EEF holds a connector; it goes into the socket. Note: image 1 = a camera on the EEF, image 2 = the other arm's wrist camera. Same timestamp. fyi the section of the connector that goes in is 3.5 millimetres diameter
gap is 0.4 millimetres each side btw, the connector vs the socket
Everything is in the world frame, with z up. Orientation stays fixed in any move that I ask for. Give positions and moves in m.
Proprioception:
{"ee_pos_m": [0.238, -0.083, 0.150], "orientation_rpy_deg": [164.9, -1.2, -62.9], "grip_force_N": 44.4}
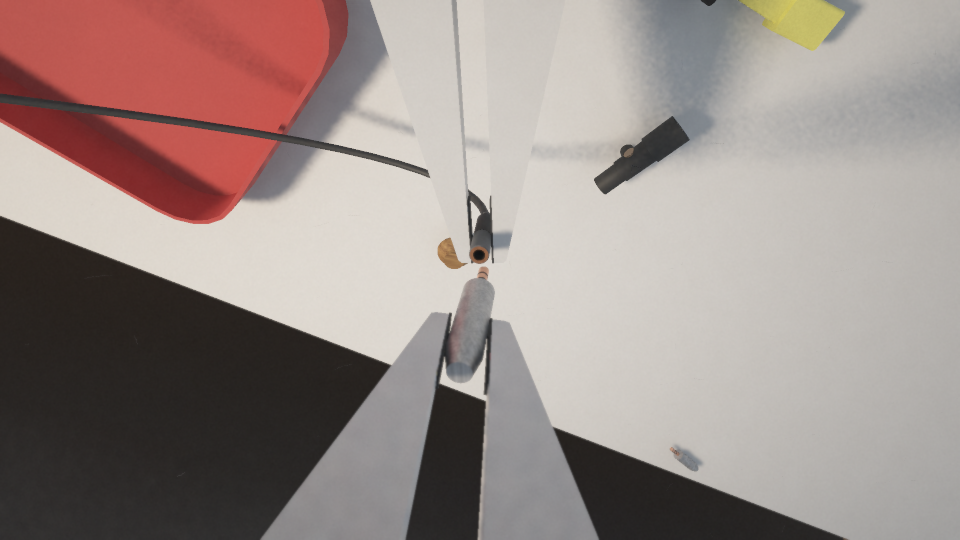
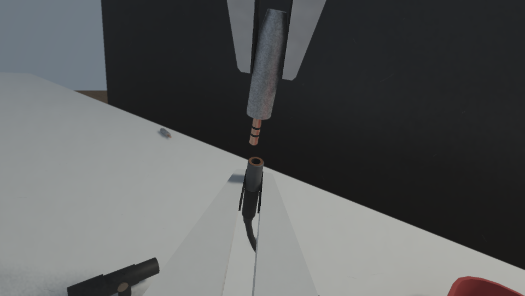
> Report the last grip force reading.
44.4 N
